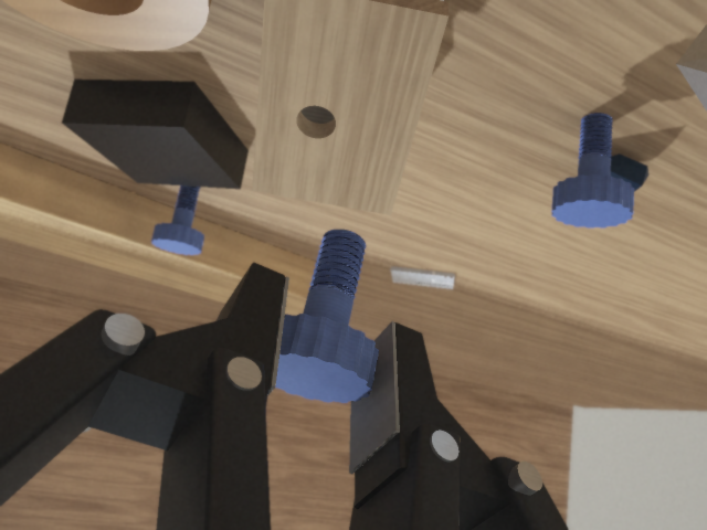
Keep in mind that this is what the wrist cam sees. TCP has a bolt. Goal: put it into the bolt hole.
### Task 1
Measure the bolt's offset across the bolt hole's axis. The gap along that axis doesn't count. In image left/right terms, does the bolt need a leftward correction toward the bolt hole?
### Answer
Yes
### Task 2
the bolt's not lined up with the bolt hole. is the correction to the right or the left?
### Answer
to the left
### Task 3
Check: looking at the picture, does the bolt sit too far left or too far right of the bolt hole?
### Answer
Too far right
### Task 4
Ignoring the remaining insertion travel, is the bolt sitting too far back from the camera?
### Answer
No.
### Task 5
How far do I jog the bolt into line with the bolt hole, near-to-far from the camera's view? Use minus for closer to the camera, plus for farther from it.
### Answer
+2.2 mm
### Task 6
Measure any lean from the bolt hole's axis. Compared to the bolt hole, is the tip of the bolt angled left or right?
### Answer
Right.
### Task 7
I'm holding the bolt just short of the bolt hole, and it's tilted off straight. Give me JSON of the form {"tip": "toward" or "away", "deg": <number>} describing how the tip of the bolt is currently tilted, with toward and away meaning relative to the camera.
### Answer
{"tip": "toward", "deg": 12}
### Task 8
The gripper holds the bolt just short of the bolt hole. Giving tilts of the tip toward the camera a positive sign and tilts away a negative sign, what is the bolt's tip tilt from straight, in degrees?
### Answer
+12°
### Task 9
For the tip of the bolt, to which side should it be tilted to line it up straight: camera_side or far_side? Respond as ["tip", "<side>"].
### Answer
["tip", "far_side"]
